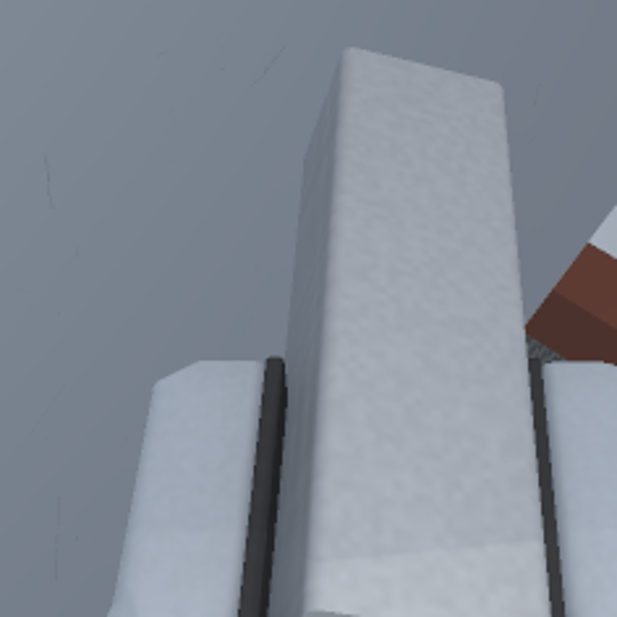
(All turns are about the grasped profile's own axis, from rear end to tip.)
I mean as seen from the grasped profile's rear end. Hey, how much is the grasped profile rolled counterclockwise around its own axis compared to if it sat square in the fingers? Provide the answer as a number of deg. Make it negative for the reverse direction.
-17
